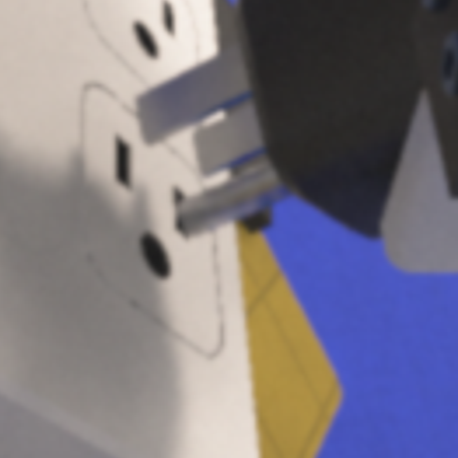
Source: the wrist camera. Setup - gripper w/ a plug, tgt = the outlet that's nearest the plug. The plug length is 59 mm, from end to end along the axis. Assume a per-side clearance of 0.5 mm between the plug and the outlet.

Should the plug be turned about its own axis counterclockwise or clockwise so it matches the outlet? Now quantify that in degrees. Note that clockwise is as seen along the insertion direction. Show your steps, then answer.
Across its leading end, its midline runs from (165, 119) to (188, 237)
Matched to the outlet, that would run from (175, 127) to (178, 230)
So it's rolled about 16° counterclockwise
So: Clockwise, 16°
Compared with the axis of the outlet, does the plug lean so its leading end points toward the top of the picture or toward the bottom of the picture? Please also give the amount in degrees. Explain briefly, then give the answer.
Leading end at (176, 176)
20 mm back along its center line: (323, 108)
If it were straight, that would be at (322, 103)
The difference has a component of 5.1 px toward the bottom of the picture
At about 8.95 px/mm, that's 5.1 / 8.95 = 0.6 mm
Its back end leans asin(0.6 / 20) = 2° that way, so its leading end points toward the top of the picture
So: Up, 2°
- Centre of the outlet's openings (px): (154, 218)
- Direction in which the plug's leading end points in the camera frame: [-0.80, 0.35, 0.48]
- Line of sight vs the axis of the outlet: 64°
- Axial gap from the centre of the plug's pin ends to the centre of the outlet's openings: 6.9 mm
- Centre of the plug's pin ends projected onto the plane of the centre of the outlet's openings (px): (131, 199)
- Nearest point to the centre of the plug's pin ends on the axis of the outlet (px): (198, 197)
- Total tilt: 2°
